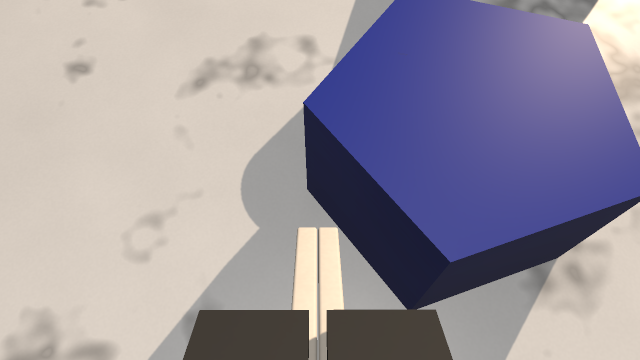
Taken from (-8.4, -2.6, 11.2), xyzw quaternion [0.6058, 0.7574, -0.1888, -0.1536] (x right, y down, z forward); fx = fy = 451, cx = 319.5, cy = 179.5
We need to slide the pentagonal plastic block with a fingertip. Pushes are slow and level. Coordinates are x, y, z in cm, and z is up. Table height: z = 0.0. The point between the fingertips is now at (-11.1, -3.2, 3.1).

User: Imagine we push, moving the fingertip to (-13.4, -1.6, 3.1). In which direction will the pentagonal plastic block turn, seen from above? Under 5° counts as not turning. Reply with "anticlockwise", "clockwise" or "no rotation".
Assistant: no rotation
